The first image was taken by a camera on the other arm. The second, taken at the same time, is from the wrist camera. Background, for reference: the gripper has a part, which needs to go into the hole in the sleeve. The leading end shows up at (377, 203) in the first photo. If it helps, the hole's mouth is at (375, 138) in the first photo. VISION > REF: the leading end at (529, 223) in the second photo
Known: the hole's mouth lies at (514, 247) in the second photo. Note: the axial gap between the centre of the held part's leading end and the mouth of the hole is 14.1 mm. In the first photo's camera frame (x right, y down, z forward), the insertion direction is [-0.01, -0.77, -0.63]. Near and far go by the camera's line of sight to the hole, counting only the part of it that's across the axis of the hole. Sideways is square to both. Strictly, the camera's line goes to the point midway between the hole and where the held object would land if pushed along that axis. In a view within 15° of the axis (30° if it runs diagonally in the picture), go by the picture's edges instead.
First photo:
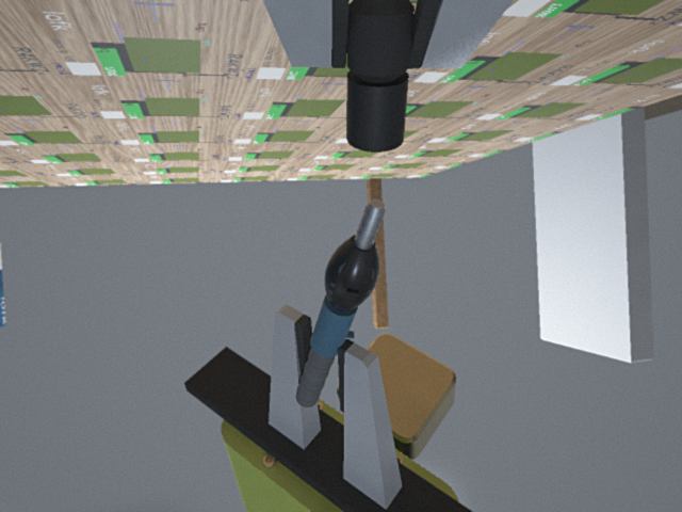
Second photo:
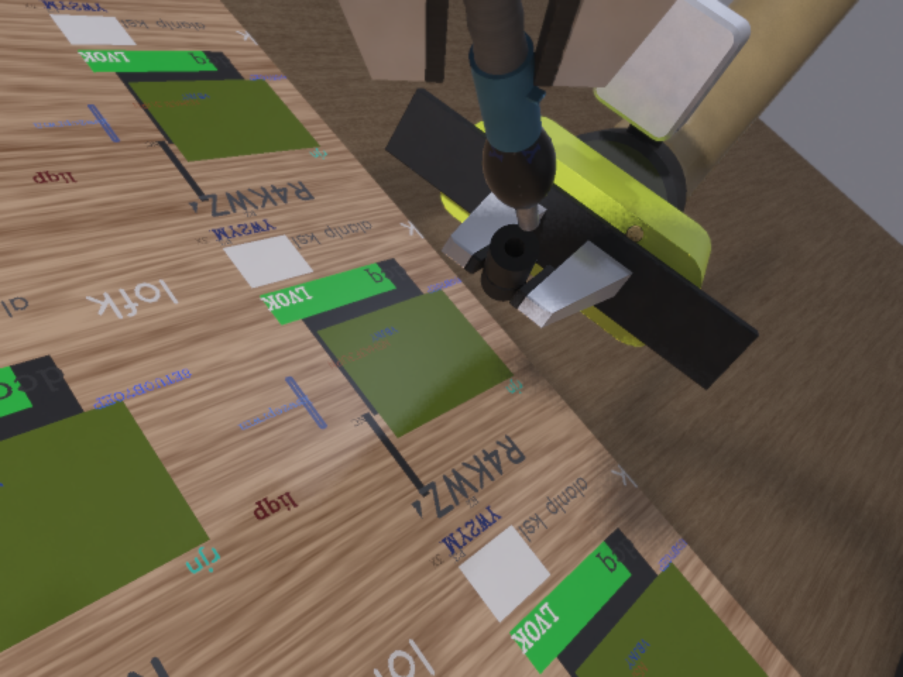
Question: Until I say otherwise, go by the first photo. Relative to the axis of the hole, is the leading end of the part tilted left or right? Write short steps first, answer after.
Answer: Leading end at (377, 203)
50 mm back along its center line: (322, 354)
If it were straight, that would be at (369, 366)
The difference has a component of 47.2 px left
At about 3.87 px/mm, that's 47.2 / 3.87 = 12.2 mm
Its tail end leans asin(12.2 / 50) = 14° that way, so its leading end points right
Answer: right
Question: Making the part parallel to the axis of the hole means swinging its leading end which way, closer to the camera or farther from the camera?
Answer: farther
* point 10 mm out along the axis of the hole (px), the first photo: (373, 186)
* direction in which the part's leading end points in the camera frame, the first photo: [0.23, -0.72, -0.66]
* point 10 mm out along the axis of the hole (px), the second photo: (521, 229)
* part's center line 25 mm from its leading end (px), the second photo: (516, 146)
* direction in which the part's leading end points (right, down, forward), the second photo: [0.20, 0.32, 0.93]
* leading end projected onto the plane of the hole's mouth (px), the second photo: (518, 250)
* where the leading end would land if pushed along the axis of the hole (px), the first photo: (380, 138)
